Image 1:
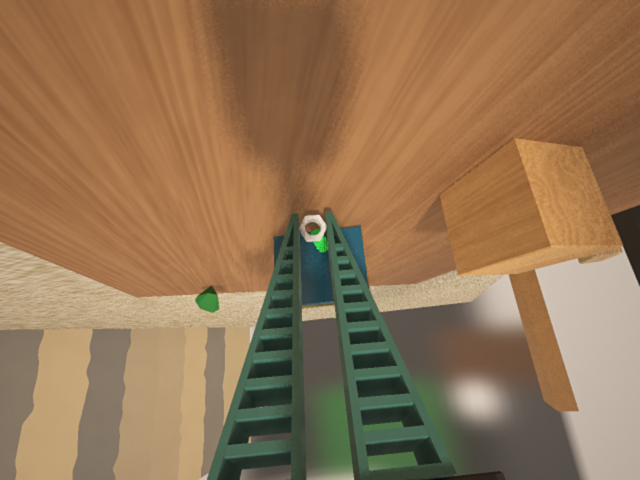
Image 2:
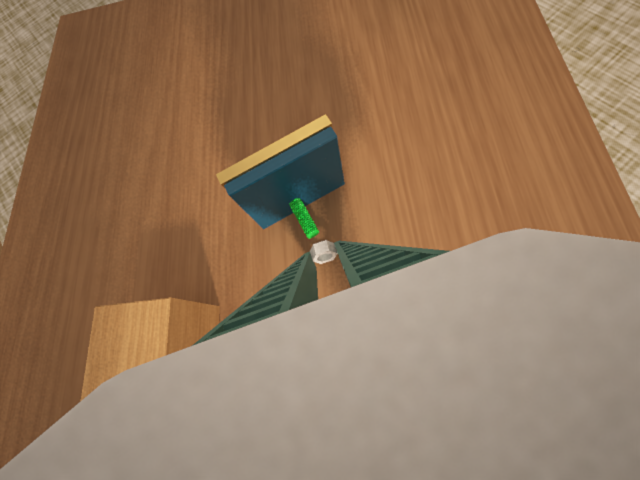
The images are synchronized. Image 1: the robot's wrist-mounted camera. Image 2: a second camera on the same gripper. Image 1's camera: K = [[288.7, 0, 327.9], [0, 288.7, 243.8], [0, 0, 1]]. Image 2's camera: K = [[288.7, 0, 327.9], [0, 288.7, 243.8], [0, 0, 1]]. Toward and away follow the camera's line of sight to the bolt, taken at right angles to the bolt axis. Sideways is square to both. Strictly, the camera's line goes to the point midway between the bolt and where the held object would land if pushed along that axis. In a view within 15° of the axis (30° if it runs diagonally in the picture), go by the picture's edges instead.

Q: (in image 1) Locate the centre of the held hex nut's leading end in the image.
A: [312, 229]

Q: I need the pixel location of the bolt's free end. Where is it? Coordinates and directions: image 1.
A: [317, 235]

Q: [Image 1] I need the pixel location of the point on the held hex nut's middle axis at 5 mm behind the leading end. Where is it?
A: [313, 228]

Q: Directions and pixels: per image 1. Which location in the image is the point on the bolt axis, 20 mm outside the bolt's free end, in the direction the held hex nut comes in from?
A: [310, 222]

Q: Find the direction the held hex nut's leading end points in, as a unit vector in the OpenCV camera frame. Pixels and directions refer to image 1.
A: [-0.10, 0.14, 0.99]

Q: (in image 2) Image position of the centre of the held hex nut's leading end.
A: [322, 246]

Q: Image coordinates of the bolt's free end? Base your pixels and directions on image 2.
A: [313, 234]

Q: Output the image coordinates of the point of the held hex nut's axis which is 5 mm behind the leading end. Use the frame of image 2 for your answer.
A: [324, 254]

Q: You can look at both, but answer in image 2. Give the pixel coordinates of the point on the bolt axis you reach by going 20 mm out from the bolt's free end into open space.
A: [329, 264]

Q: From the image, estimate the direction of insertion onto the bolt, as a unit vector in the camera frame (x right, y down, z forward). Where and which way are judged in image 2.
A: [-0.47, -0.82, 0.32]

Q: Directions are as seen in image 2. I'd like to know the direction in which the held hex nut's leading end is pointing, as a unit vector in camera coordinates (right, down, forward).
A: [-0.24, -0.84, 0.48]

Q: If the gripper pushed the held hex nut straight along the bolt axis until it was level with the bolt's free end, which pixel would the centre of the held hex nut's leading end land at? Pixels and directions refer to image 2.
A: [314, 234]

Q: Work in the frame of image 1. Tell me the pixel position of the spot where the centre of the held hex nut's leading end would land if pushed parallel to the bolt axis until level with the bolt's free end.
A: [315, 234]

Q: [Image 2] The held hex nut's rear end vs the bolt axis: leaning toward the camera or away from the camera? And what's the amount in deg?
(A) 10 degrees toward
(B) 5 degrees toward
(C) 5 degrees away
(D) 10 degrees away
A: A

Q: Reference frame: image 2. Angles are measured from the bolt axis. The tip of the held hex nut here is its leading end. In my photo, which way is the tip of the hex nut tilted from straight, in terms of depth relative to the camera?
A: Away from the camera

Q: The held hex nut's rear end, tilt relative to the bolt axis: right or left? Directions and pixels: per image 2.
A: left

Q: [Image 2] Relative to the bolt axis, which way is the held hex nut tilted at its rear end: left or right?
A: left
